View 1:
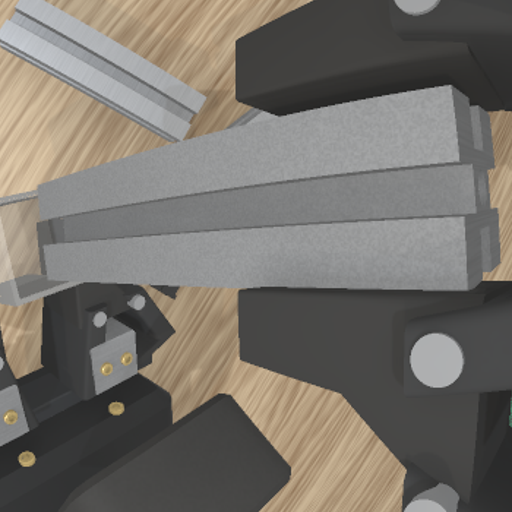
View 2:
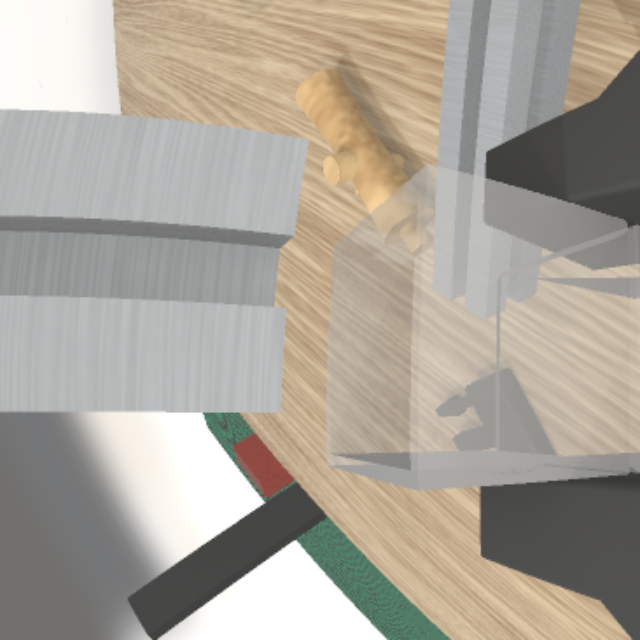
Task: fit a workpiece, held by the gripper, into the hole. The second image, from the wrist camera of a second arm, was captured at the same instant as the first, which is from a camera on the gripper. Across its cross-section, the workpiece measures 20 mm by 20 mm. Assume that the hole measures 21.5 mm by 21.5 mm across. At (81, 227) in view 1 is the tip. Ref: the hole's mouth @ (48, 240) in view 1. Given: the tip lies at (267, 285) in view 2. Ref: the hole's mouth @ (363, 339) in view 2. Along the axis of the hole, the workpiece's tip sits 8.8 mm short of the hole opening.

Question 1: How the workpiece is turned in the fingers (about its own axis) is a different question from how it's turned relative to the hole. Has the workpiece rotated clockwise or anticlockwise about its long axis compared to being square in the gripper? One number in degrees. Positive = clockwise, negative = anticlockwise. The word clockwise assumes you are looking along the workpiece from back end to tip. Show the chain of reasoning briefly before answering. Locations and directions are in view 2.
Across its tip, its midline runs from (260, 400) to (282, 176)
Square in the fingers, that would run from (258, 398) to (285, 173)
So it's rolled about 7° anticlockwise
So: -7

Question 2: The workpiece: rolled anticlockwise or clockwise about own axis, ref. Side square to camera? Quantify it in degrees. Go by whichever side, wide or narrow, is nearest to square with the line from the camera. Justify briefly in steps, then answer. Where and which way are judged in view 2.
Across its tip, its midline runs from (260, 400) to (282, 176)
Square to the camera, that would run from (258, 399) to (284, 173)
So it's rolled about 7° anticlockwise
So: 7° anticlockwise

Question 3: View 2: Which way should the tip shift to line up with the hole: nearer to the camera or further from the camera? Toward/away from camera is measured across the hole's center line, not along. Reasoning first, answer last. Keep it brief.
View 2: tip at (267, 285), hole at (363, 339)
View 1: tip at (81, 227), hole at (48, 240)
Let g be the gap along the axis, d the offset away from view 2's camera, and s the offset downward in view 2
s ≈ -4.1 mm
In view 2 it looks 9.0 mm out along the axis: 0.95 g + 0.32 d + 0.01 s = 9.0
In view 1 it looks -2.1 mm across the axis (down is positive): -1.0 d - 0.04 s = -2.1
Solving: g = 8.8 mm, d = 2.3 mm
So: nearer

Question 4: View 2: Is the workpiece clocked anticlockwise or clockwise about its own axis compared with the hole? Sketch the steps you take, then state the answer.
Across its tip, its midline runs from (260, 400) to (282, 176)
Matched to the hole, that would run from (262, 401) to (279, 180)
So it's rolled about 7° clockwise
So: clockwise

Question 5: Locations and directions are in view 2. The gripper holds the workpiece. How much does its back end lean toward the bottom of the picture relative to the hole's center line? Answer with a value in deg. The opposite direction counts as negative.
0
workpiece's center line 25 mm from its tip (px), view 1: (149, 219)
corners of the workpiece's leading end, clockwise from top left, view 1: (37, 185), (113, 181), (122, 265), (47, 280)
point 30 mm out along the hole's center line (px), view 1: (119, 233)
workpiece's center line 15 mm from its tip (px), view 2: (101, 275)
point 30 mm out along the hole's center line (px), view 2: (25, 325)
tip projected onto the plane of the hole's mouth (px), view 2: (360, 294)
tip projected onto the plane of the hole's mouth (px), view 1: (63, 230)

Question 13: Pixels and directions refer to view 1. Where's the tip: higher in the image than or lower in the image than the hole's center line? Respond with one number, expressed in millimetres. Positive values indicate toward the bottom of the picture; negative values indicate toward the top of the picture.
-2.0

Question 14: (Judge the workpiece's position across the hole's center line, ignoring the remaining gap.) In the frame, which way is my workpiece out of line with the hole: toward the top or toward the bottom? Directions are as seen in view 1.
top
